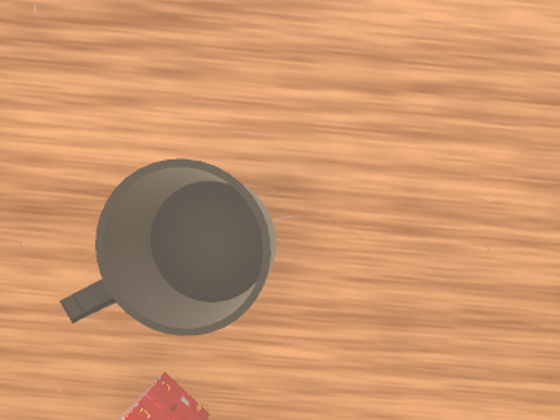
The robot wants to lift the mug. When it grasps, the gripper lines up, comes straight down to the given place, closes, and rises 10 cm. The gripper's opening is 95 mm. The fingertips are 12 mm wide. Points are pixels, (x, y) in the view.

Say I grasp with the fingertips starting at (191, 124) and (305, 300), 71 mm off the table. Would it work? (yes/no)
no
